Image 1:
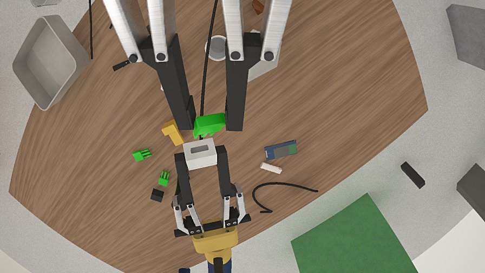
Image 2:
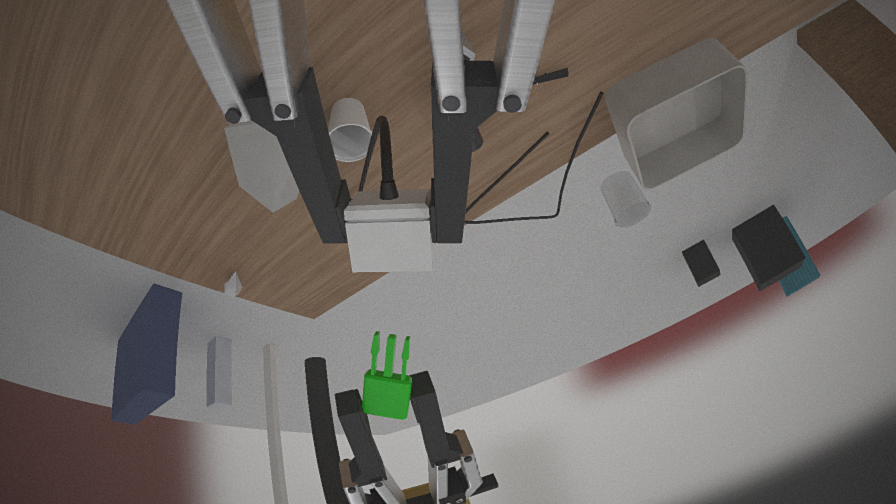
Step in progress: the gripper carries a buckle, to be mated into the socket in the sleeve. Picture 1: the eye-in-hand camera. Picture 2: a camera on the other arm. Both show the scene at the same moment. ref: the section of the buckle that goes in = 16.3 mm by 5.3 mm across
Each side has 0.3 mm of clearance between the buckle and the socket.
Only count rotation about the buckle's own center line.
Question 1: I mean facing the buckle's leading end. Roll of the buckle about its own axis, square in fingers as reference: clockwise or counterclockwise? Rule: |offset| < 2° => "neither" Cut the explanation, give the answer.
clockwise
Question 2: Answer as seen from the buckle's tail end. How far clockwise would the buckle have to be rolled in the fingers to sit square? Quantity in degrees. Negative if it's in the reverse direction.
17.4
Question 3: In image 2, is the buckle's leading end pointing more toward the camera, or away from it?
toward
